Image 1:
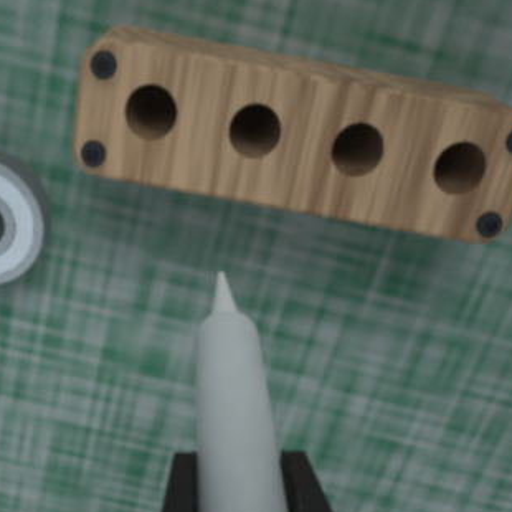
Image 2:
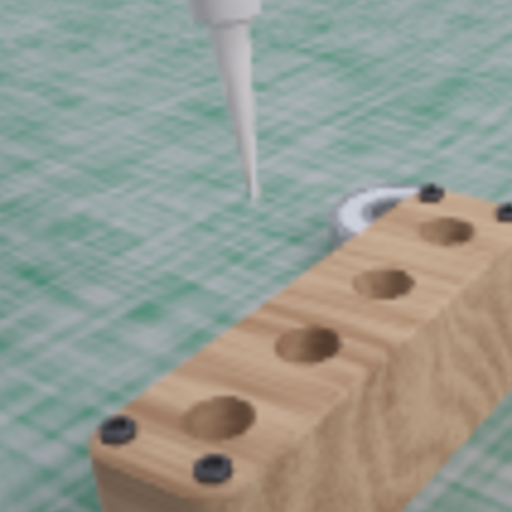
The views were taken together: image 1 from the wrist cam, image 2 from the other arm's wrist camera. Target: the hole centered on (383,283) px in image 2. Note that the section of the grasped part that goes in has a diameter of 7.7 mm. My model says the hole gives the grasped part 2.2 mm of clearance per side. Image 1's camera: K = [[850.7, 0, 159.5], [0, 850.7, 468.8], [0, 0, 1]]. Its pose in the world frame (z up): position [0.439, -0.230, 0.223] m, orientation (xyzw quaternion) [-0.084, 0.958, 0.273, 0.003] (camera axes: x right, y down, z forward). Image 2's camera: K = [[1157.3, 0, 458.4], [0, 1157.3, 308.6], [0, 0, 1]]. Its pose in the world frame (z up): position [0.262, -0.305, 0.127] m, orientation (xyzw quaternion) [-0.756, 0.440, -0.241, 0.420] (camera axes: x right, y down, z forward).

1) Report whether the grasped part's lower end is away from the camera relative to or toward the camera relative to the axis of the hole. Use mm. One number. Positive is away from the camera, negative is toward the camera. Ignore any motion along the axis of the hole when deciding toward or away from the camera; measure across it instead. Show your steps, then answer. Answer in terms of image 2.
Leading end at (254, 197), hole at (383, 283)
Gap along the axis ≈ 10.0 mm
Pushed straight in, it lands at (258, 241)
Its miss has a component of 51.2 px away from the camera
Scale that way ≈ 2.46 px/mm
Offset = 51.2 / 2.46 = 20.8 mm
So: 20.8
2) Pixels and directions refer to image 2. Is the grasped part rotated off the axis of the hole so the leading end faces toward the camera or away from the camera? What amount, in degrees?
0°
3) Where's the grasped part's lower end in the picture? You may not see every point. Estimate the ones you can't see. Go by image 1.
(221, 274)
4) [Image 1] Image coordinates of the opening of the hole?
(254, 131)
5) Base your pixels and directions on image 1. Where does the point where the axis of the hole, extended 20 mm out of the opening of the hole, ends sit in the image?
(259, 148)
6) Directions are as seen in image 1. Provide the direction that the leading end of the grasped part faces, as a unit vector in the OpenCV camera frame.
[0.03, -0.54, 0.84]
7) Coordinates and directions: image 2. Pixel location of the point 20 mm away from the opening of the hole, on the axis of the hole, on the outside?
(378, 190)
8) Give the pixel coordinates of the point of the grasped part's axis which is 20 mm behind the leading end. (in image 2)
(240, 104)
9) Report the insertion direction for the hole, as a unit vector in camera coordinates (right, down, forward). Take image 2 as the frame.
[0.01, 0.85, 0.53]
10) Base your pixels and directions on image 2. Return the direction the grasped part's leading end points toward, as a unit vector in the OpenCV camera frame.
[0.04, 0.84, 0.54]
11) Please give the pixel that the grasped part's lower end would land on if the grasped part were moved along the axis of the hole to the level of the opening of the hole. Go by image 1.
(220, 261)
